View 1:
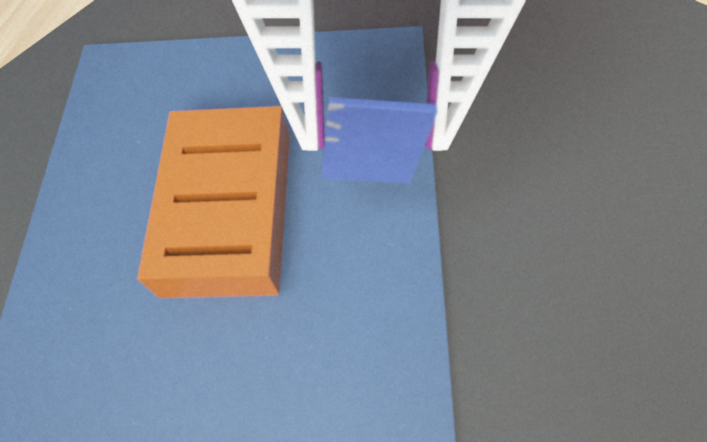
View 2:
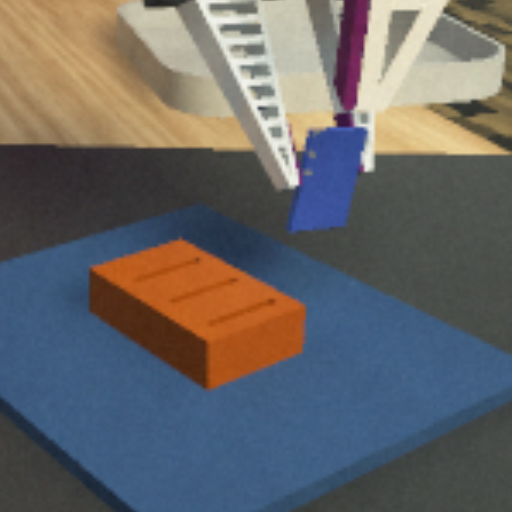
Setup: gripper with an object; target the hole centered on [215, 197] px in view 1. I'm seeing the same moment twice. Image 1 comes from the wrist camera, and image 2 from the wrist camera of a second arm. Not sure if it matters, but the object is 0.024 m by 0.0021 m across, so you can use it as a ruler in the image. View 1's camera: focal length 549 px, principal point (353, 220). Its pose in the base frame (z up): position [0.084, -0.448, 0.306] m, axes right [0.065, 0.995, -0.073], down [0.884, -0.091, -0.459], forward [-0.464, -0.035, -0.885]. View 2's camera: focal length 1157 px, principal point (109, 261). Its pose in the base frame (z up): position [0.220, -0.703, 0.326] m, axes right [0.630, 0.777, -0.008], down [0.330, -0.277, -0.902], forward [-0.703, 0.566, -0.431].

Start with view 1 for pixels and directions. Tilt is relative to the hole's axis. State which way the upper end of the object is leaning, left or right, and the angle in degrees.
Right, 9 degrees
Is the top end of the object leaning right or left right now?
Right
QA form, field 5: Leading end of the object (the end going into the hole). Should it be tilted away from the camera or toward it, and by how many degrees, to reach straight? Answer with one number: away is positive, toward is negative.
-5°
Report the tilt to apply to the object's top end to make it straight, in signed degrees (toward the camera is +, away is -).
-5°
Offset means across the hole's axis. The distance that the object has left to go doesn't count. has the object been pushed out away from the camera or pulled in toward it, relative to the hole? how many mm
pulled in toward the camera, 15 mm
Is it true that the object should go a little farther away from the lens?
Yes
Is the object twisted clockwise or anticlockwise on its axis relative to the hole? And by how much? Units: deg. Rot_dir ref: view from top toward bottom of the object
0°
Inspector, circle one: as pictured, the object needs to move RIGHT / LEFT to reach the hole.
Left
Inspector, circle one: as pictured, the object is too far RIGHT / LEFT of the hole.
Right
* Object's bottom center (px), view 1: (365, 178)
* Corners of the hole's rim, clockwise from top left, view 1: (174, 194), (257, 191), (256, 199), (172, 203)
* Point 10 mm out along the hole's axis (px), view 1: (204, 179)
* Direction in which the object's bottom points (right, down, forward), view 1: [-0.11, 0.43, 0.90]
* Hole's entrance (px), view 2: (203, 290)
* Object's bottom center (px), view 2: (315, 228)
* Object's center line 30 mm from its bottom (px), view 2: (337, 134)
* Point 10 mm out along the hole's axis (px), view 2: (204, 259)
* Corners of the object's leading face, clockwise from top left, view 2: (285, 229), (340, 224), (344, 226), (290, 232)
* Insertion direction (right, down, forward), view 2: [0.01, 0.90, 0.43]
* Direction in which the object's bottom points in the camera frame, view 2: [-0.16, 0.92, 0.35]
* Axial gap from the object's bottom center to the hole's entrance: 9 mm
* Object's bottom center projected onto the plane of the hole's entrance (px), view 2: (313, 253)
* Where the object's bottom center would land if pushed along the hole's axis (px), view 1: (367, 194)
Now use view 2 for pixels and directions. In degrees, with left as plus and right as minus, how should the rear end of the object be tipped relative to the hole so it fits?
+9°
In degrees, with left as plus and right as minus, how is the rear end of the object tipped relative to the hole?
-9°
